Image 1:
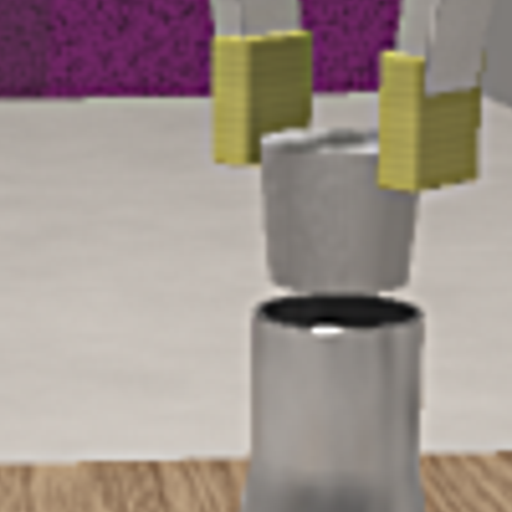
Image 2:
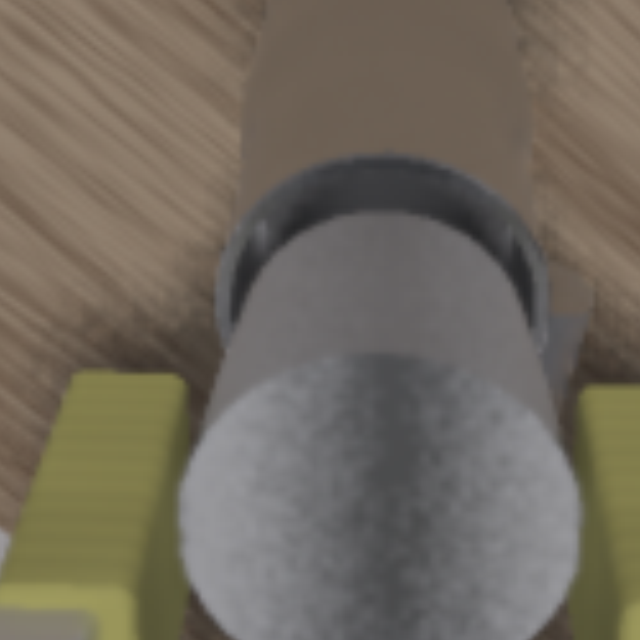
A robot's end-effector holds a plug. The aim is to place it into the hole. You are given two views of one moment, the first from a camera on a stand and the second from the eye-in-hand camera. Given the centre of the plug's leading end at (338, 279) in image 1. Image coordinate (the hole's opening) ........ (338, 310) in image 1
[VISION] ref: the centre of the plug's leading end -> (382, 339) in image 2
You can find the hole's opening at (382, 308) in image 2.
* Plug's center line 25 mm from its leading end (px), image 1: (341, 154)
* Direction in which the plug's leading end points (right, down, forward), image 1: [-0.01, 0.95, 0.31]
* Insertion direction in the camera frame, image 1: [-0.01, 0.95, 0.31]
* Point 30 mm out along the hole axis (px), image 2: (378, 502)
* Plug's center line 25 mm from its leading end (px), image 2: (379, 509)
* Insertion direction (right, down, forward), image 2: [0.03, -0.29, 0.96]
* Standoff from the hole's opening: 6.2 mm
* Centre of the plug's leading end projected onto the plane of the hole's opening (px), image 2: (383, 305)
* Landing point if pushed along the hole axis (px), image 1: (337, 310)

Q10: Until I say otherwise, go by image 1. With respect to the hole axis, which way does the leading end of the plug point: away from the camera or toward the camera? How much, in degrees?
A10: 0°
